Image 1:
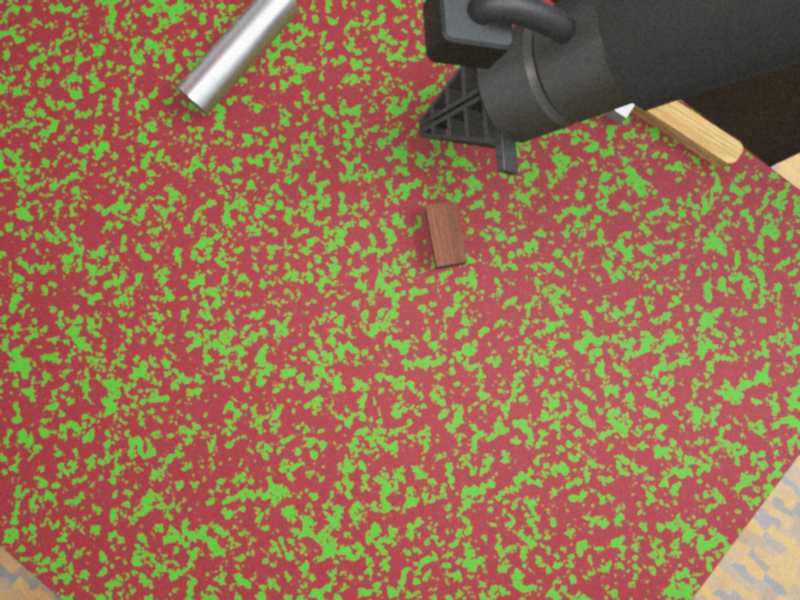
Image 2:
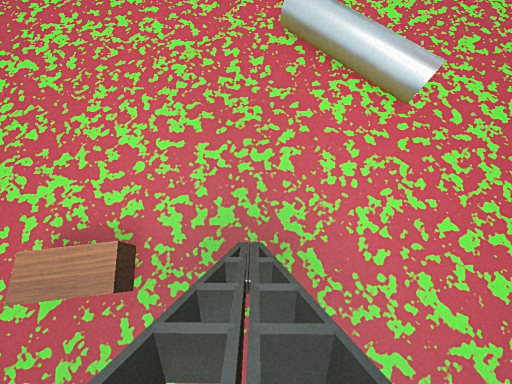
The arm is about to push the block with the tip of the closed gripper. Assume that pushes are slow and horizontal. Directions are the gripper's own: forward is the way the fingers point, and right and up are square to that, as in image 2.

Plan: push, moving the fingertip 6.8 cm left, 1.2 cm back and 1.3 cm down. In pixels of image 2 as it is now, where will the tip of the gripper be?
(102, 285)

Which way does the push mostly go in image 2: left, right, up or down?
left

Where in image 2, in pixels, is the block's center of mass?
(77, 272)

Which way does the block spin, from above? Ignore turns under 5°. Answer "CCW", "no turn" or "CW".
CW

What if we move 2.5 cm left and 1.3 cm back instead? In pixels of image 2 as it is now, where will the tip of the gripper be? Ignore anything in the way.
(192, 265)

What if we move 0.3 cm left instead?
(243, 248)
